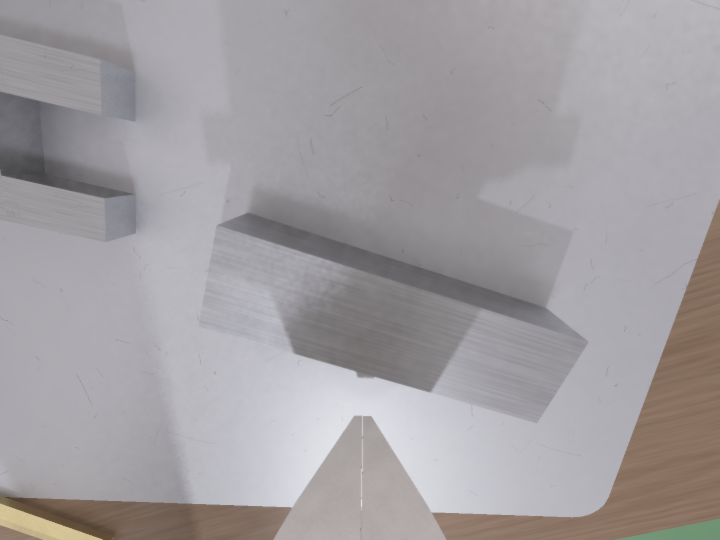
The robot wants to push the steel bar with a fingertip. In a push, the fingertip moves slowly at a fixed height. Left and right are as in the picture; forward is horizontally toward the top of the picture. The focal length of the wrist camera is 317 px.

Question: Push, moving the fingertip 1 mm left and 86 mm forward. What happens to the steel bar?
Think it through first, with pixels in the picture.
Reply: The push goes from (362, 425) to (360, 209).
In the picture, it goes mostly up.
The center of mass is at (389, 316).
The push's line passes left of the center of mass.
Pushing up, left of the center of mass, turns it clockwise.
Answer: It slides, and turns clockwise by about 35° (seen from above).

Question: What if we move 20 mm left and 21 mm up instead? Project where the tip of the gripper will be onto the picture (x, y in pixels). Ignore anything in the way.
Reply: (302, 470)

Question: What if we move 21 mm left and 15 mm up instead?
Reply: (304, 456)

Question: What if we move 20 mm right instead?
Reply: (411, 426)

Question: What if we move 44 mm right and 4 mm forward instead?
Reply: (474, 419)
